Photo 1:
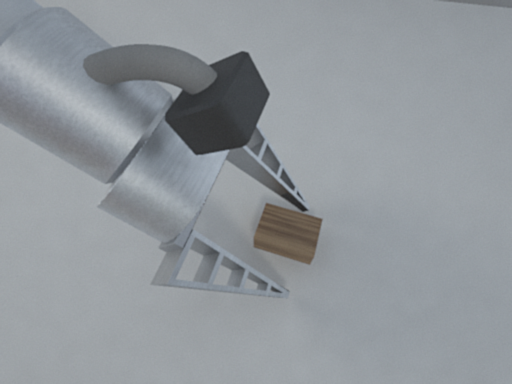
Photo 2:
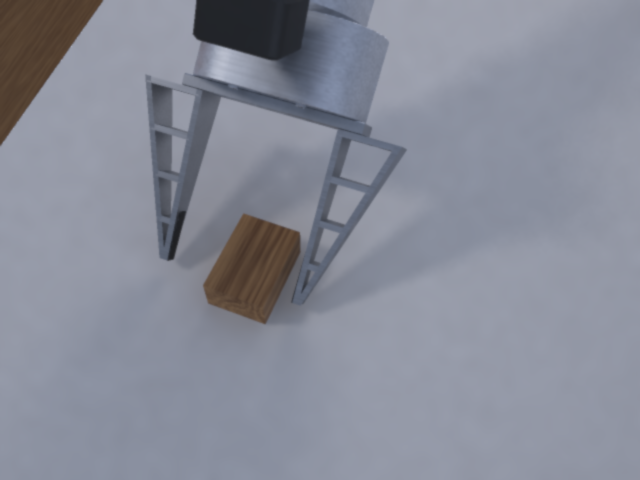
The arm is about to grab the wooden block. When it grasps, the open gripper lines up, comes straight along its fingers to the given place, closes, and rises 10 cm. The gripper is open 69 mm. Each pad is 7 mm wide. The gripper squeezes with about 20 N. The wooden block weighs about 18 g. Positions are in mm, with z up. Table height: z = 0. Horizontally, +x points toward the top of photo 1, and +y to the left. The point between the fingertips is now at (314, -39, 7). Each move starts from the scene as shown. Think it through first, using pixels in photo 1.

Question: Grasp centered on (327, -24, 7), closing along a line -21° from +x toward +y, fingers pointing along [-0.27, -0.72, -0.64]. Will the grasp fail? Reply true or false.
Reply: Open fingertips: (262, 271) and (289, 198)
Their height above the table: 7 mm
Way in: clear.
The fingers overlap it by 20 mm from their tips.
Width at the pads: 32 mm
Once gripped, the pads press on it head-on.
Weight: about 18 g
Center of mass: (287, 233)
The pads can hold that.
Answer: false

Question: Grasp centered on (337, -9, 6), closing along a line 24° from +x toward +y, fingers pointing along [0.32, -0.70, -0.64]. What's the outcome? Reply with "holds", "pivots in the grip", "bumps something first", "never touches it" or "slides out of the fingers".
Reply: Open fingertips: (243, 190) and (277, 258)
Their height above the table: 6 mm
Way in: clear.
The fingers overlap it by 18 mm from their tips.
They meet a corner or a slope.
That's too steep for friction to hold.
Answer: slides out of the fingers
